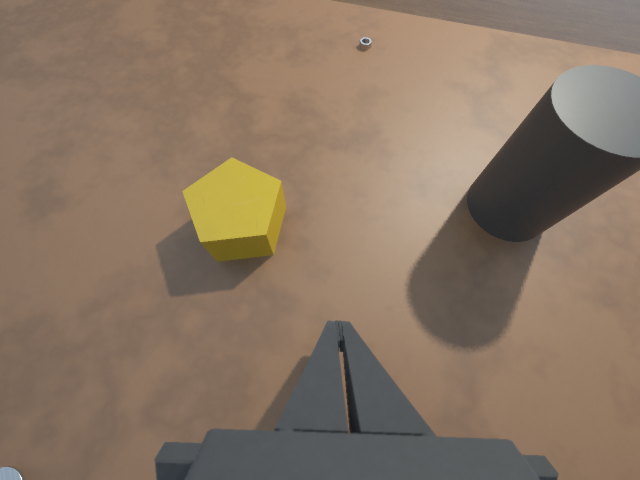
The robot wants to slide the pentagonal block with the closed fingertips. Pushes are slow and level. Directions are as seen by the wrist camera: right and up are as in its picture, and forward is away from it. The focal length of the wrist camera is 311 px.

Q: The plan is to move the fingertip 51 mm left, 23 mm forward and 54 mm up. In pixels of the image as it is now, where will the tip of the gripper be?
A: [250, 224]

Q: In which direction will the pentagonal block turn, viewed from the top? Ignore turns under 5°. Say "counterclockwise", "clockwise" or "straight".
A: straight

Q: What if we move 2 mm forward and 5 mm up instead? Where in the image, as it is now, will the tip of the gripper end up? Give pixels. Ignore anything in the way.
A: [337, 315]

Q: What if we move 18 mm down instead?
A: [338, 359]

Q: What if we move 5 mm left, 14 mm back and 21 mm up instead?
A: [329, 290]

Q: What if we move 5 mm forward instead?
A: [337, 323]
